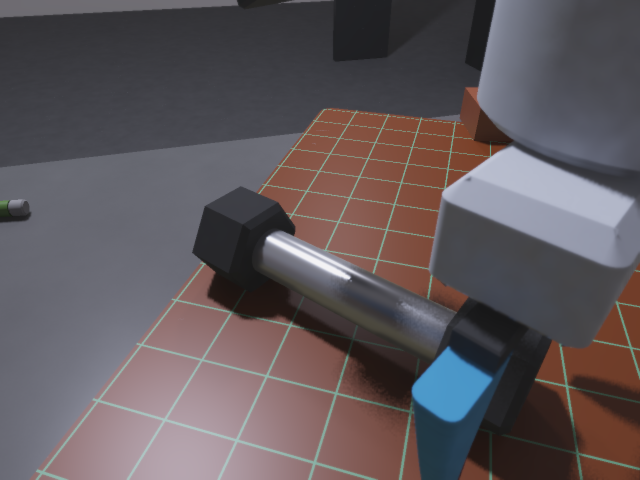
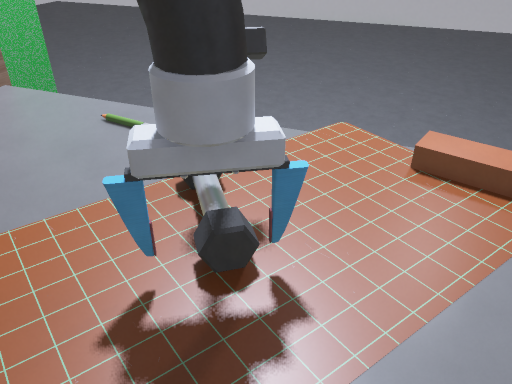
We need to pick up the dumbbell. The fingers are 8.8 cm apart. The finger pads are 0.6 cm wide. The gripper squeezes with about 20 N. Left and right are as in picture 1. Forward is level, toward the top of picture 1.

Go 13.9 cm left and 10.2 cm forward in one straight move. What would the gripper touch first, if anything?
Nothing
